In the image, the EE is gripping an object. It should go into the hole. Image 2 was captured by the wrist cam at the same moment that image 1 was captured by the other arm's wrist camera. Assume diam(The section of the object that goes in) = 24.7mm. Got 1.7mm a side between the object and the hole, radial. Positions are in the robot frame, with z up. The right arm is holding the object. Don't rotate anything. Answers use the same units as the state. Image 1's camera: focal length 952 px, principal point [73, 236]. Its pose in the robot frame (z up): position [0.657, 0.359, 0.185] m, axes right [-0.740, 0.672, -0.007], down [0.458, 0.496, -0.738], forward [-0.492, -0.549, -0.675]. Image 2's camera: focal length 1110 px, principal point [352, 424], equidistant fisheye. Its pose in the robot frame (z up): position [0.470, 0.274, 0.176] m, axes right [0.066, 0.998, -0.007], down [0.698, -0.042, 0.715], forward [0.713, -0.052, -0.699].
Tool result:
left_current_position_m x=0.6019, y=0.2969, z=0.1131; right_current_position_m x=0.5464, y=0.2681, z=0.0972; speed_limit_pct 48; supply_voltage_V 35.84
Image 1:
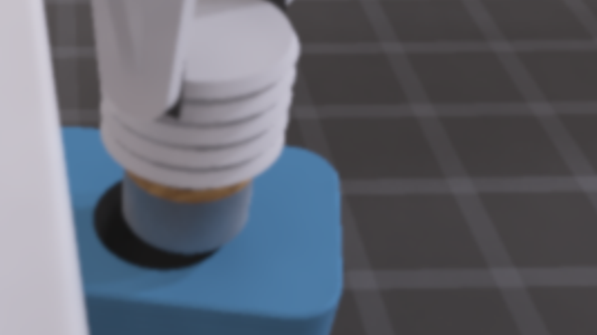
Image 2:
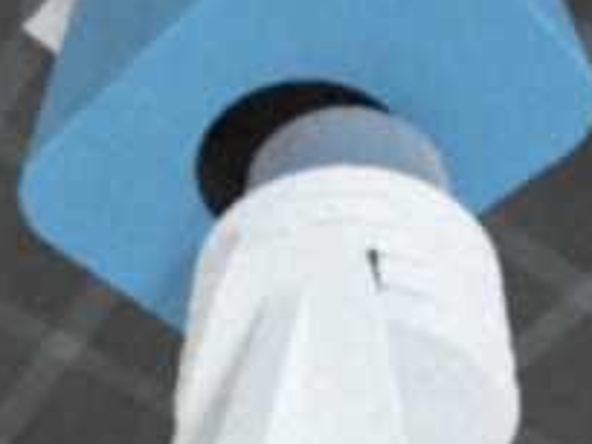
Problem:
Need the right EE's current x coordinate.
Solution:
0.5464 m
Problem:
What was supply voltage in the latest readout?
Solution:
35.84 V
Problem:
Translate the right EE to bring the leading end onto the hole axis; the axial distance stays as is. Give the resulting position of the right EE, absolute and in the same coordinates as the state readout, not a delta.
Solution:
x=0.5473, y=0.2628, z=0.0974
